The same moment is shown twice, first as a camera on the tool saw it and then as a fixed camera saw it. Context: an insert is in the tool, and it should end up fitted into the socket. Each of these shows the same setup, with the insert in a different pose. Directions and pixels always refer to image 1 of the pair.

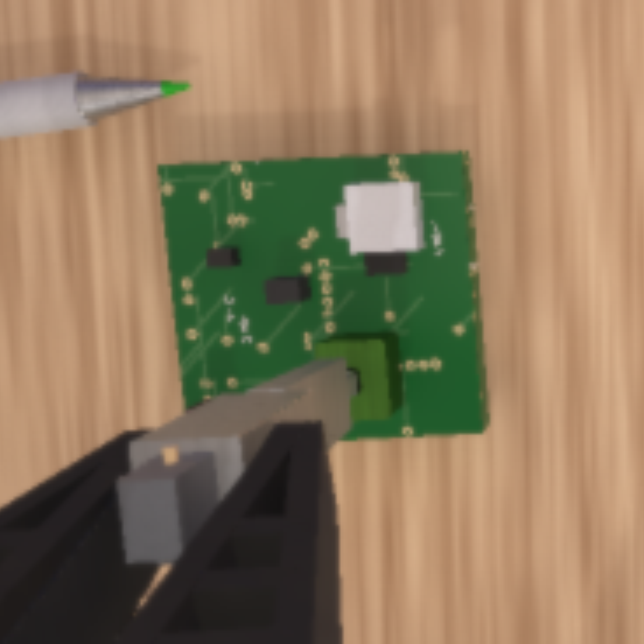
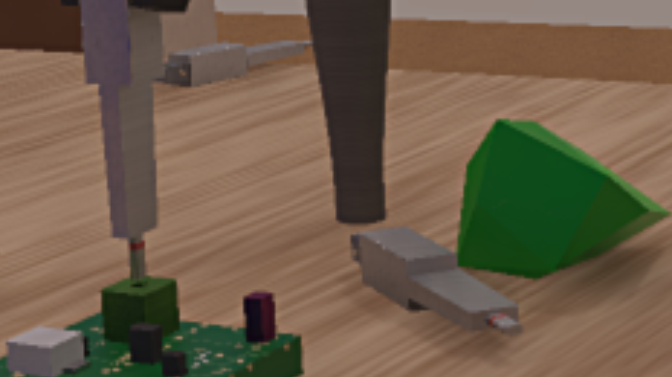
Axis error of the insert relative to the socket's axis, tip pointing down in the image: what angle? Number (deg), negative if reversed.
0
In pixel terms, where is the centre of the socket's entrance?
(352, 381)
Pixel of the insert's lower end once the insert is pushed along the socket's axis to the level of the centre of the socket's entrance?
(352, 381)

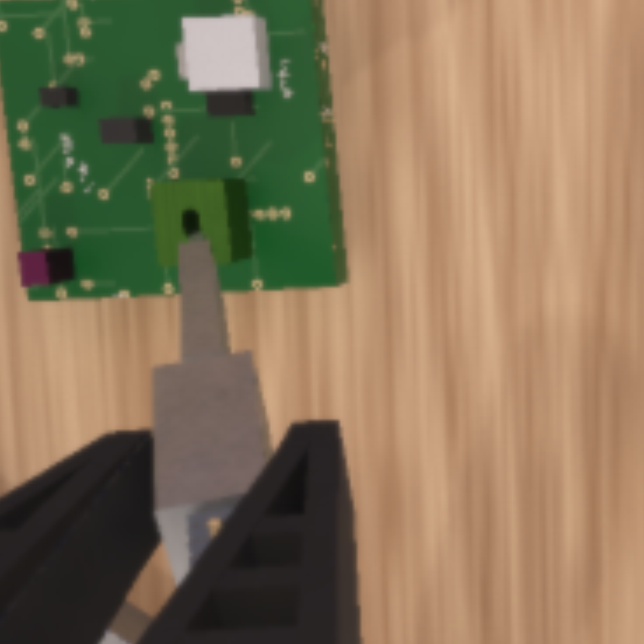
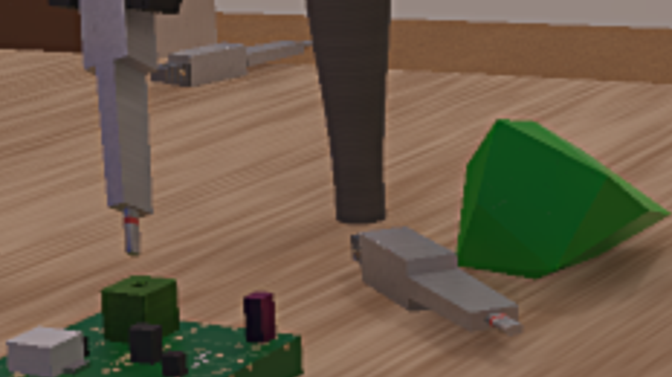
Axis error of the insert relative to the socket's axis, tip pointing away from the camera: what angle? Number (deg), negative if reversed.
+16
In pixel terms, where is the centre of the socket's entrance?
(190, 223)
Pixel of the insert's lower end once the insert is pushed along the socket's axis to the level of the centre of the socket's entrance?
(212, 241)

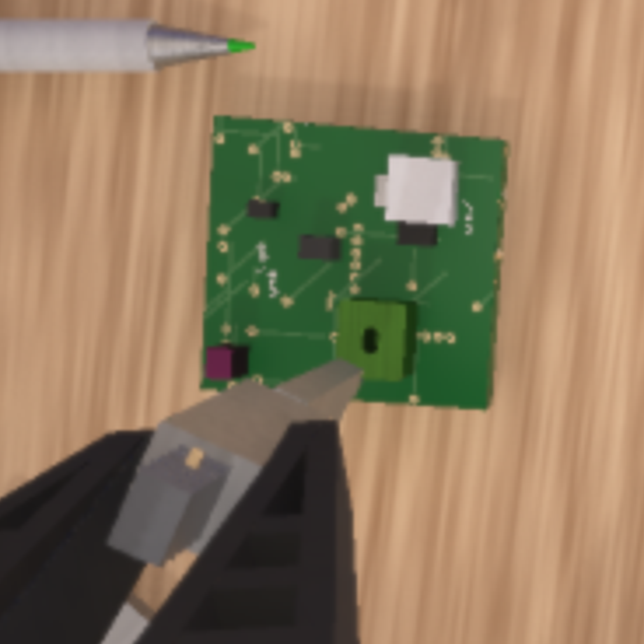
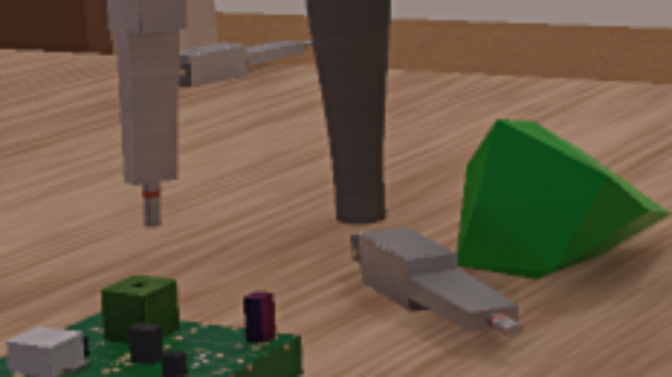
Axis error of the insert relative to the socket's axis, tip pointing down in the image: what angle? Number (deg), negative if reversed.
-3
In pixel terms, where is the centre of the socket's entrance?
(370, 340)
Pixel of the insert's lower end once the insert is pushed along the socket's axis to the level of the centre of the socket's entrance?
(368, 378)
